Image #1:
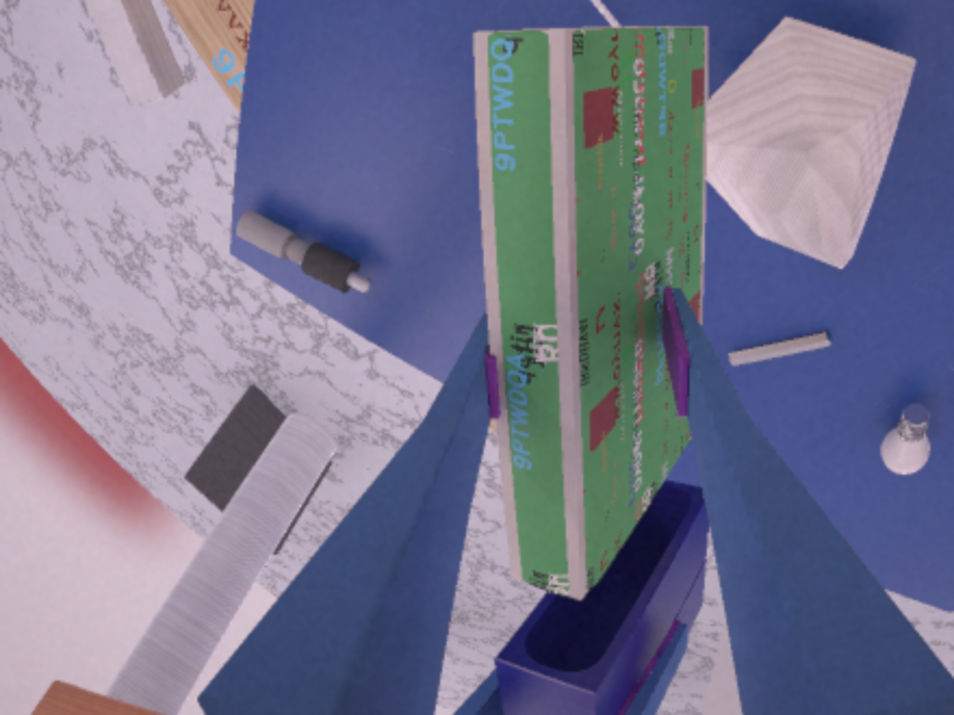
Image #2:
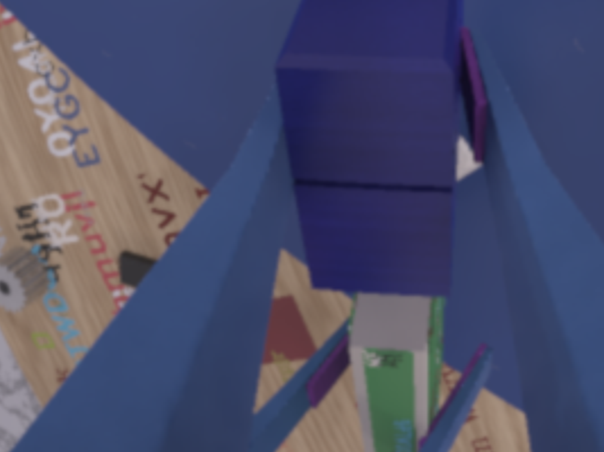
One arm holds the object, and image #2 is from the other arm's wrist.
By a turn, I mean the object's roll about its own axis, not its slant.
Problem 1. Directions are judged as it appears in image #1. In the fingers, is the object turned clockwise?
Yes
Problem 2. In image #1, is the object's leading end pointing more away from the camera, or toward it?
Away
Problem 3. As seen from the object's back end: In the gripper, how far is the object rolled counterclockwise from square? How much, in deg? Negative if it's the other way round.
-24.7
